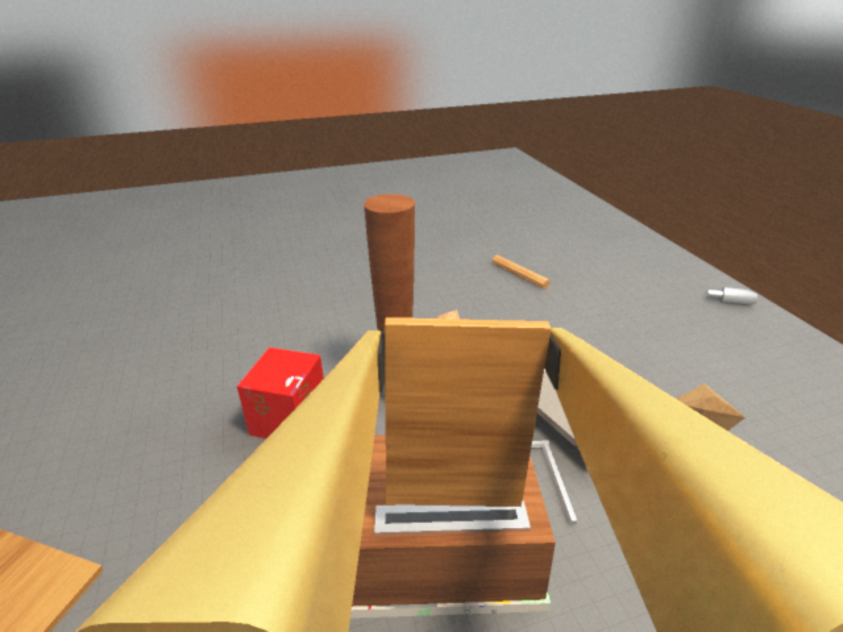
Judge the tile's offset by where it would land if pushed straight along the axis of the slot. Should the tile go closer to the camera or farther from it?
Farther

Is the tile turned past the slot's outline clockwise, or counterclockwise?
clockwise

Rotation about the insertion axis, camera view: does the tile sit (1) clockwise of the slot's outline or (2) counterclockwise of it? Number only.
1

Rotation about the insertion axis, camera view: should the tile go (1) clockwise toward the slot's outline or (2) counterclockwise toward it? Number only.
2

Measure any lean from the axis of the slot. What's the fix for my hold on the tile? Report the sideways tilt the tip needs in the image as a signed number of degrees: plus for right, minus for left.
2.2°
